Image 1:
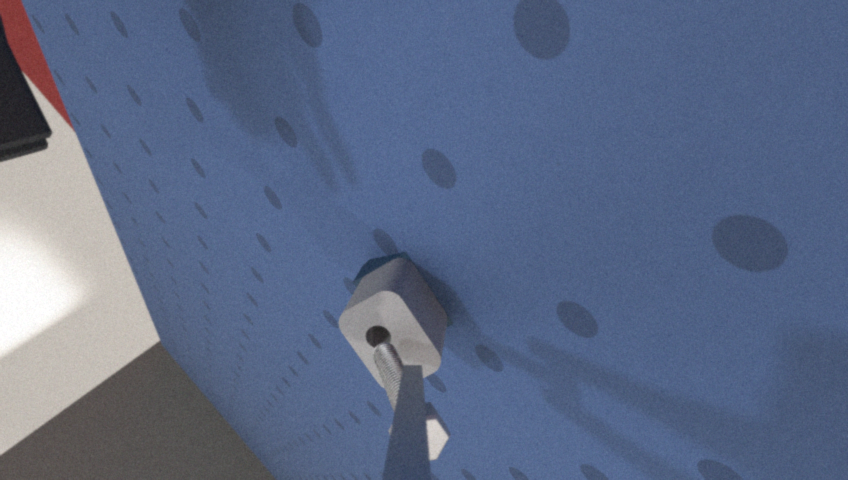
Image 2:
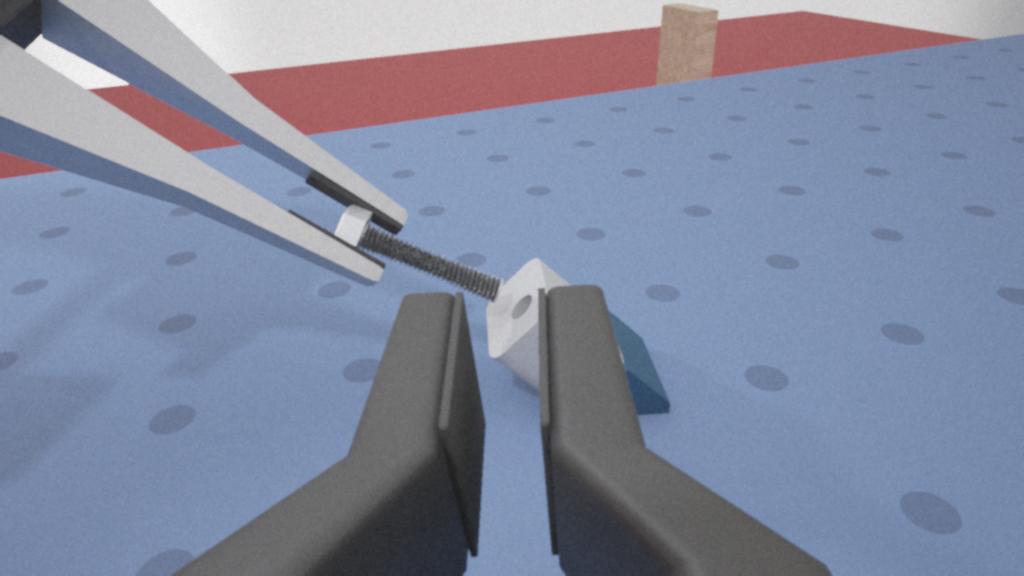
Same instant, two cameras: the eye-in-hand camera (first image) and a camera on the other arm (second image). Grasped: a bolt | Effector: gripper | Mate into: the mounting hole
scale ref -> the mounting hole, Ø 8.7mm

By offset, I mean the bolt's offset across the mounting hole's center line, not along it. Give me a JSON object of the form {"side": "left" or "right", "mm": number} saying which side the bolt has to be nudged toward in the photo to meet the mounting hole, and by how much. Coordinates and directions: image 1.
{"side": "left", "mm": 3.6}

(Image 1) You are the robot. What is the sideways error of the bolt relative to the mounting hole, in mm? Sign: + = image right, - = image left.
+3.6 mm

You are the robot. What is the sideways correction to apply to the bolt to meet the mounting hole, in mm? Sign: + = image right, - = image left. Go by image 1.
-3.6 mm

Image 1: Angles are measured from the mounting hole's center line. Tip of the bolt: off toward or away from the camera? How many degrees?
Away, 10.9°

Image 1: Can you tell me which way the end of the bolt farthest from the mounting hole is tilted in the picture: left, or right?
Right

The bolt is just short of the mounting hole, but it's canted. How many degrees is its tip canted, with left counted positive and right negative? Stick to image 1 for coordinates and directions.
+18.7°
